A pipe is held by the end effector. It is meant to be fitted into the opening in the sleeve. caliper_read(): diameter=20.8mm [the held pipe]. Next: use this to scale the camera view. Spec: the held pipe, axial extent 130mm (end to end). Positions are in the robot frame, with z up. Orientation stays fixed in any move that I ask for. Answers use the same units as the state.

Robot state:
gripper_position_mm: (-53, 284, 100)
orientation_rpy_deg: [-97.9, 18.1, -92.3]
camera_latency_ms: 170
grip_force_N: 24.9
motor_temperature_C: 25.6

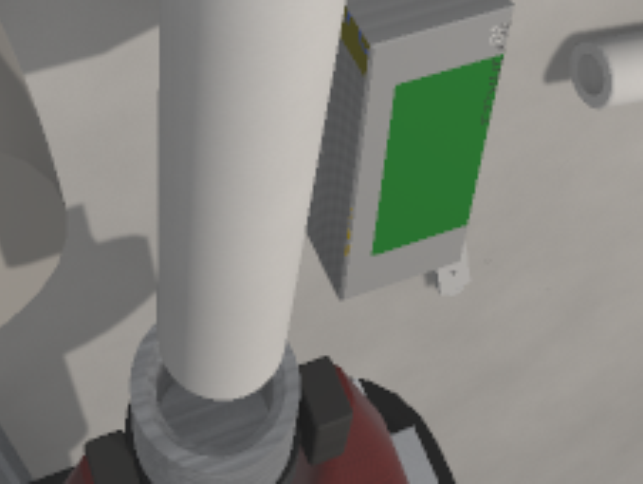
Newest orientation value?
[-97.9, 18.1, -92.3]
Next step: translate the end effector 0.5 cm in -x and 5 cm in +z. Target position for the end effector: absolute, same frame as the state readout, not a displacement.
(-58, 284, 150)
